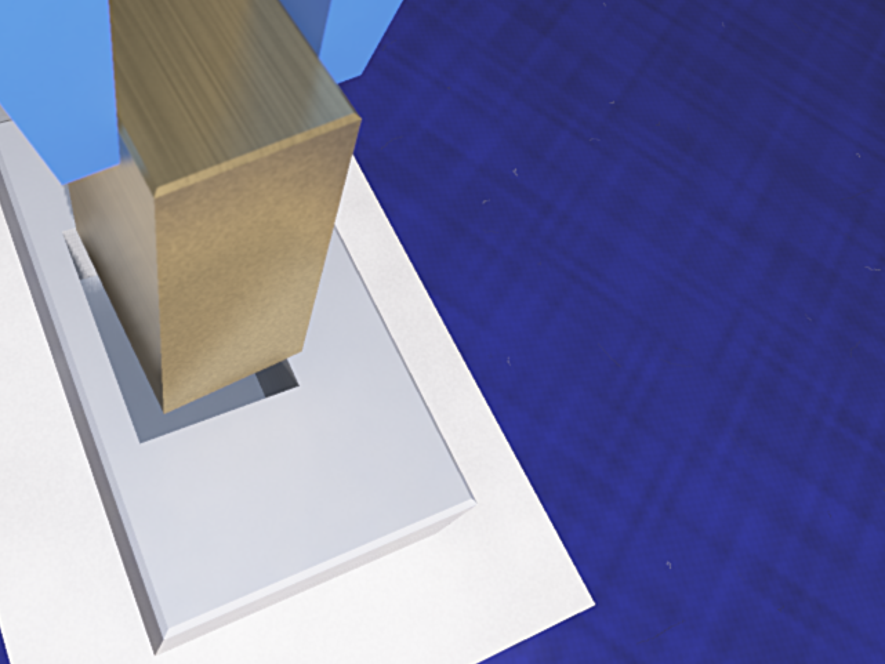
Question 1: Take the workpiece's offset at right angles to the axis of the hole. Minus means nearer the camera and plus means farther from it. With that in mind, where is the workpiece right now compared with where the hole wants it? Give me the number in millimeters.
+1.5 mm

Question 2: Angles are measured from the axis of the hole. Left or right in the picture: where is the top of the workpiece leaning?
Left

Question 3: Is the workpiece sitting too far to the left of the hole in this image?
No

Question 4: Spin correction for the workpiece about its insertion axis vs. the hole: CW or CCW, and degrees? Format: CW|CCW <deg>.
CW 4
